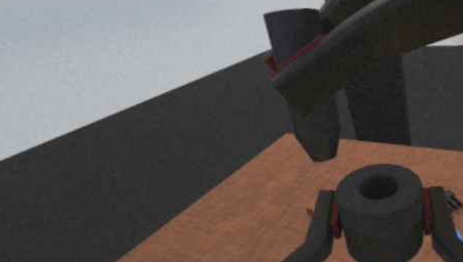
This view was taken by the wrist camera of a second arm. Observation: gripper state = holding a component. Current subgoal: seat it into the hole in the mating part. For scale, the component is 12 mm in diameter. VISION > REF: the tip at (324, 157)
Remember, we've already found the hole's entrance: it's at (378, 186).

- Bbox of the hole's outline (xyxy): [359, 175, 398, 198]
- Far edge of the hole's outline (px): (376, 175)
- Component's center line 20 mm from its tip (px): (306, 80)
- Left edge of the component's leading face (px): (312, 159)
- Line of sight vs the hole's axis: 54°
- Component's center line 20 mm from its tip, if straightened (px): (307, 83)
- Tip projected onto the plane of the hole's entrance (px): (335, 205)
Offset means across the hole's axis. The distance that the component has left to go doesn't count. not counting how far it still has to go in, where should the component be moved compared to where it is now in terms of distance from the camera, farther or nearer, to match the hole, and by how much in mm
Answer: farther, 6.0 mm
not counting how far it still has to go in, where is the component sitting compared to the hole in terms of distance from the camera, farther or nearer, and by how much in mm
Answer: nearer, 6.0 mm
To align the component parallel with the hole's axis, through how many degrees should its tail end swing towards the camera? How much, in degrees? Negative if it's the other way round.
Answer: 12
